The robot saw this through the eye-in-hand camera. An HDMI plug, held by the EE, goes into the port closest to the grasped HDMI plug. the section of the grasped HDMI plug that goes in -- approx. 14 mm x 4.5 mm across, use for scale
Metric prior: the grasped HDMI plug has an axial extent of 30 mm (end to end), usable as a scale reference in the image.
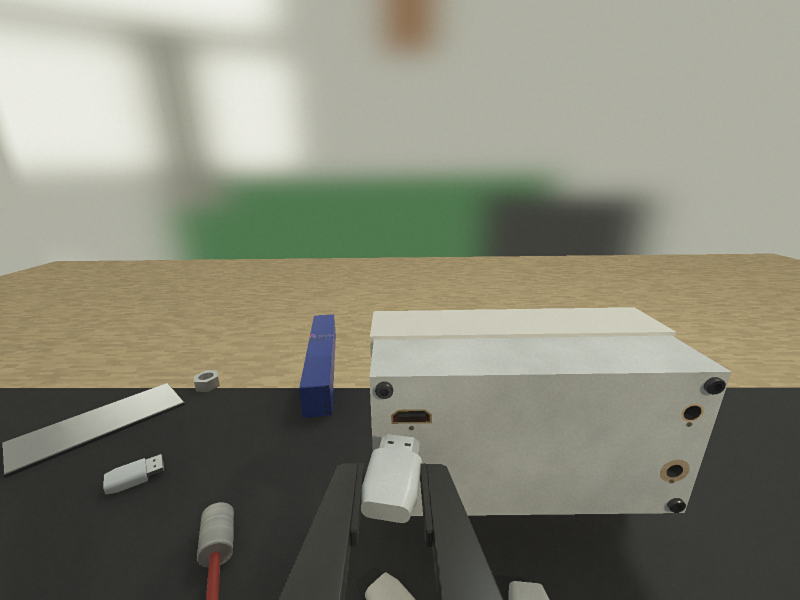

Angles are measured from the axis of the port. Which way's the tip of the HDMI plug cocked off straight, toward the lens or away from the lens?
Toward
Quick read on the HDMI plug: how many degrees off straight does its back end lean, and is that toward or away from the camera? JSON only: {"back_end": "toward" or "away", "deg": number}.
{"back_end": "away", "deg": 2}
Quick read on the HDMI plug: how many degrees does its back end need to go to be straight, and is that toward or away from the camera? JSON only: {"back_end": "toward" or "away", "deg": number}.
{"back_end": "toward", "deg": 2}
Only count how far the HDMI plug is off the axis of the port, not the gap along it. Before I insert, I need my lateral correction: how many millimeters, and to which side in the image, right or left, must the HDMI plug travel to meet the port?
4 mm, right
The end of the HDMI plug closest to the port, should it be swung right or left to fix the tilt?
It should be swung left.
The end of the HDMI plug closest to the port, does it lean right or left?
It leans right.
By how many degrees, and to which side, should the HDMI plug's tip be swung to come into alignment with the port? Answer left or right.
10 degrees, left
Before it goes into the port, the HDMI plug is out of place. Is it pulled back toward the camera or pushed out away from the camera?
Pushed out
